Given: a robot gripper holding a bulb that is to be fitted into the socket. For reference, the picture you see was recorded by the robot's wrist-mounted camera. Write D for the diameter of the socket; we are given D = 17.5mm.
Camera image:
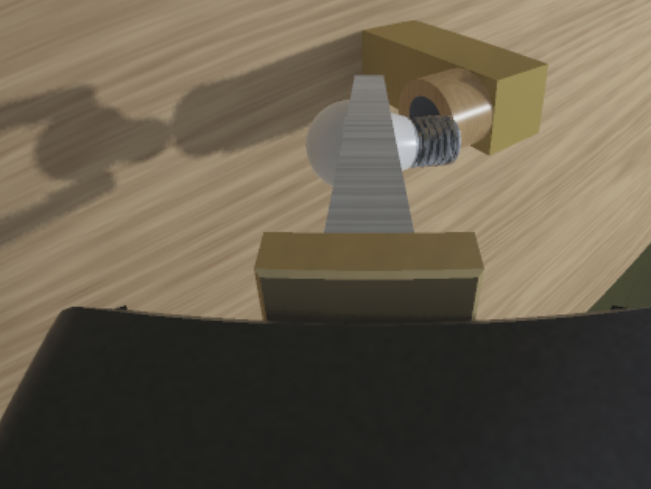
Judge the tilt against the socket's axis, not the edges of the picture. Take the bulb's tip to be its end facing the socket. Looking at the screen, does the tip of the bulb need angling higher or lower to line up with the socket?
Higher
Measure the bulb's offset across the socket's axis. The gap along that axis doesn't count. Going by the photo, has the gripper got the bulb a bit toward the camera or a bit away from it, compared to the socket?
A bit toward the camera, 15.2 mm.
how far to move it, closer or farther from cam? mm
farther, 15.2 mm
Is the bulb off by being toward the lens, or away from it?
Toward the lens, 15.2 mm.
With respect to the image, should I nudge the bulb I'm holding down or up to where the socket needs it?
up
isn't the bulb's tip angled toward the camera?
yes
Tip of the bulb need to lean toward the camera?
No
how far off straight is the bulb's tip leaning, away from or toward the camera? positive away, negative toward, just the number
-7.3°
